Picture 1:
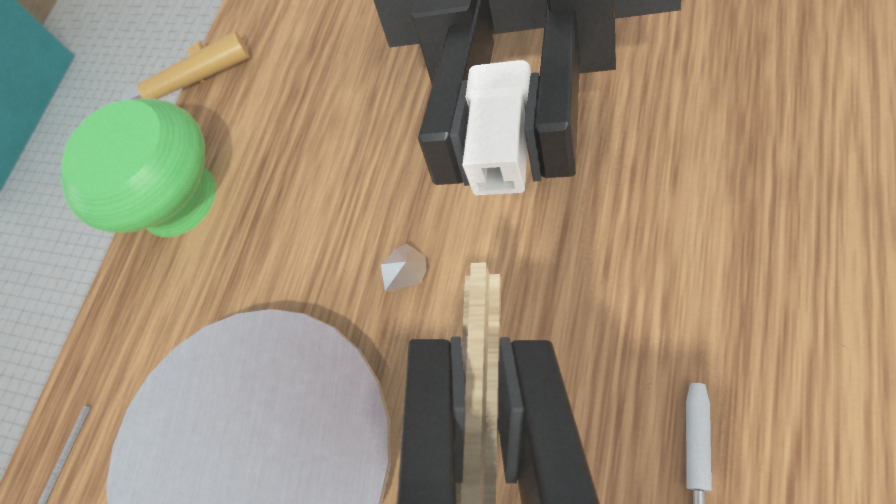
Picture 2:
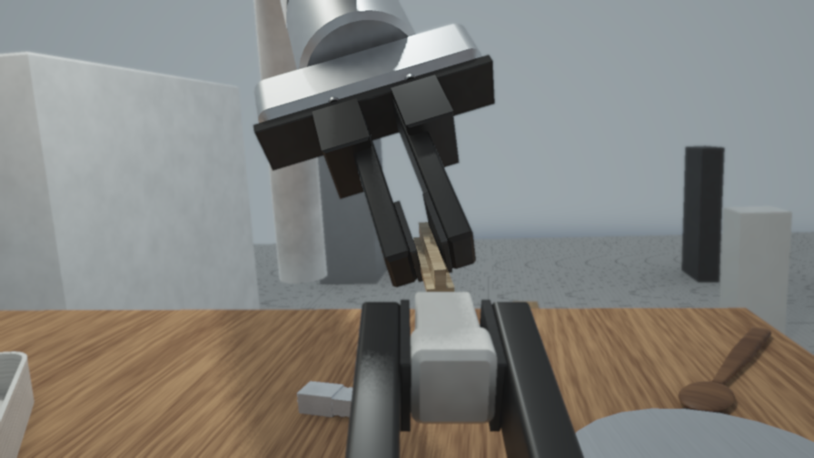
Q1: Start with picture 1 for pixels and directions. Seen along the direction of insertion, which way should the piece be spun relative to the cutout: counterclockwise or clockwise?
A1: It should be spun counterclockwise.
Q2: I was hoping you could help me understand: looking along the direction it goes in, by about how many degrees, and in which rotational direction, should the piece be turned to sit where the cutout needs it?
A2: 3° counterclockwise
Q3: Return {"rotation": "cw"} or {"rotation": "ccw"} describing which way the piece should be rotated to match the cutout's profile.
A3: {"rotation": "ccw"}
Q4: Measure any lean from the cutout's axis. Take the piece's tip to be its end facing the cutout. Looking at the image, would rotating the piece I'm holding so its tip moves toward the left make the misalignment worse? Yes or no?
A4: Yes
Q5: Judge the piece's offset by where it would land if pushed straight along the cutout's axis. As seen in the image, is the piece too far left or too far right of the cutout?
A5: Too far left
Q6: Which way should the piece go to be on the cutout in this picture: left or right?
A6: right
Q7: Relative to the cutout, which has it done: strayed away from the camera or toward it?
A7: away
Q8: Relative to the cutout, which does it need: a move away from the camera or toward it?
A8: toward
